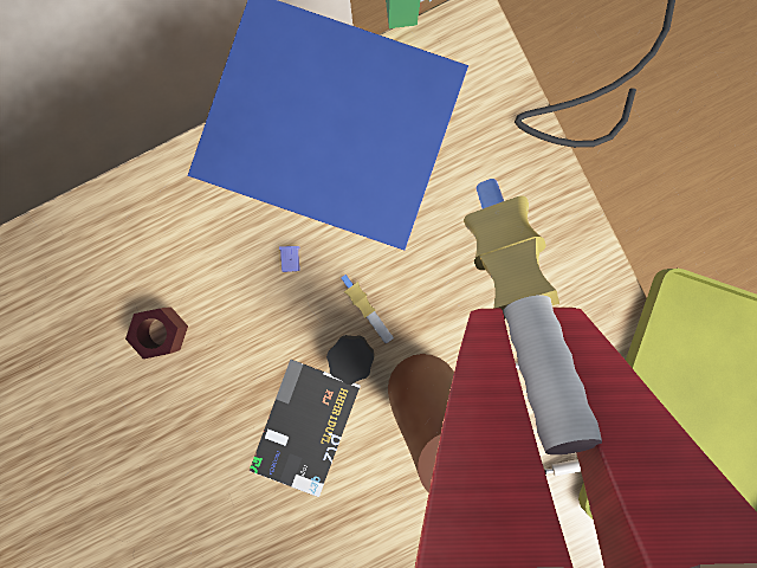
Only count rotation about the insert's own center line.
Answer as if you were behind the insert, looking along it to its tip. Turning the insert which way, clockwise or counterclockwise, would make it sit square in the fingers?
clockwise

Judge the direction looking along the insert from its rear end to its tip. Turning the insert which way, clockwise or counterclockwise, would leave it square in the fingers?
clockwise
